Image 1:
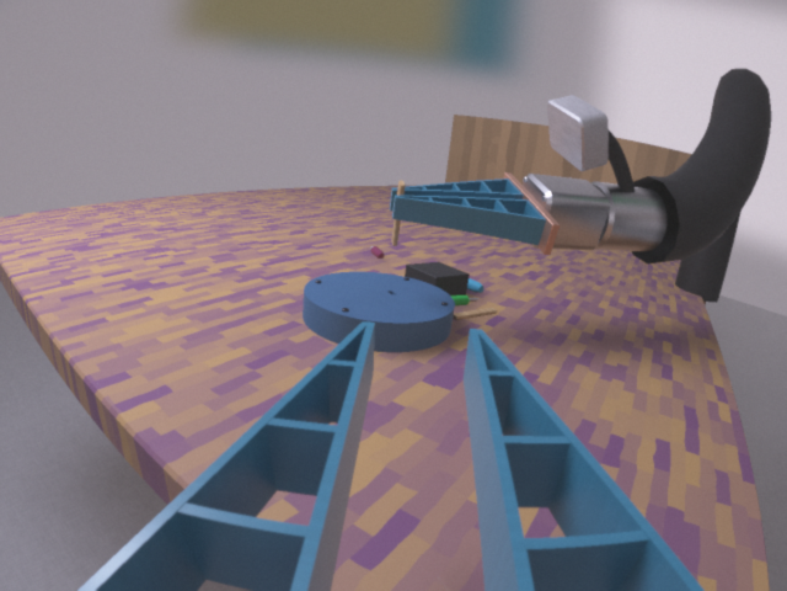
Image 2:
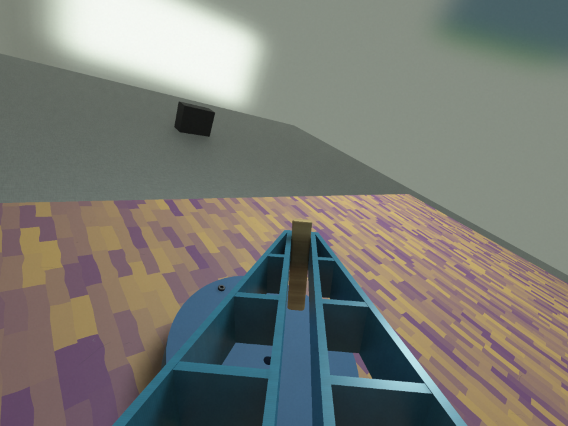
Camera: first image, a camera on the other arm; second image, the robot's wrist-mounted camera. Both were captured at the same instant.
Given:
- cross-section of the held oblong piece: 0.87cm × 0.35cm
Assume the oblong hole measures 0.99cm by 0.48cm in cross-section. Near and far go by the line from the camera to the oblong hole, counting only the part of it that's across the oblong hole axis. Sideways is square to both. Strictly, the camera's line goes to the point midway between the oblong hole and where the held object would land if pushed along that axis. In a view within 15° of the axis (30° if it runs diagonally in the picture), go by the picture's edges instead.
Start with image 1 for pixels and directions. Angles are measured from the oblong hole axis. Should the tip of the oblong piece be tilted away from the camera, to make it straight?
No
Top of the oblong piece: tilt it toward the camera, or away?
Away
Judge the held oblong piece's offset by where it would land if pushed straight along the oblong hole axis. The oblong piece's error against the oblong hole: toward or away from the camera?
Toward
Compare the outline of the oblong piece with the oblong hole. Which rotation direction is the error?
Clockwise
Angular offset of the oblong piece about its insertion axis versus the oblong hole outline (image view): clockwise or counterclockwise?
clockwise
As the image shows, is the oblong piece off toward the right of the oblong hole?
No
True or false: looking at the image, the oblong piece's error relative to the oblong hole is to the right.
False
